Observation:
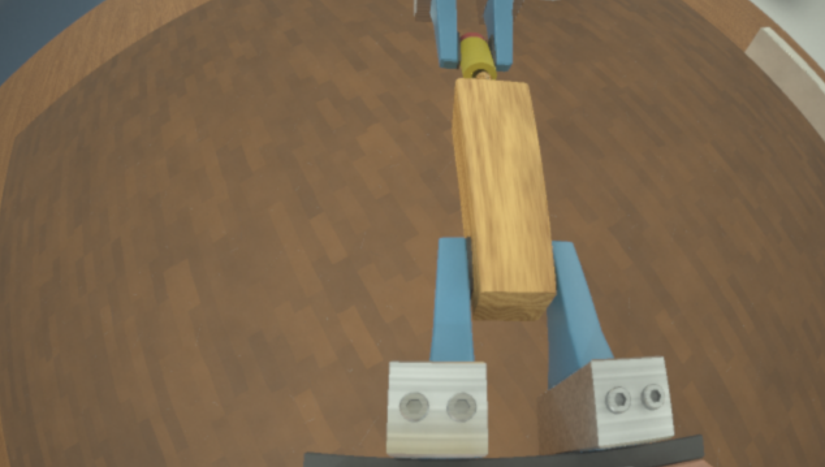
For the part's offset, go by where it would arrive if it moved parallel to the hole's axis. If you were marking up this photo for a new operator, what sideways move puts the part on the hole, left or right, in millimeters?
Left, 1.2 mm

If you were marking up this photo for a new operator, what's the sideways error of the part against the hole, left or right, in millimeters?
Right, 1.2 mm

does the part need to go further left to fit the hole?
yes

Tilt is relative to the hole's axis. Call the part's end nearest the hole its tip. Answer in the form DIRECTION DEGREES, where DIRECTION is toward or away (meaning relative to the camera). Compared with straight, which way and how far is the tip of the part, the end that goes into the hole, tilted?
away 2

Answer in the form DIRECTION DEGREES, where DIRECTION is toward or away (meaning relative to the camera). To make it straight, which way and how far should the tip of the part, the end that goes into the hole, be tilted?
toward 2

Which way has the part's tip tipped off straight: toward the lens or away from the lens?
Away from the lens, by 2°.

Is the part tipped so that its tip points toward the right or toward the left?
Its tip points toward the right.
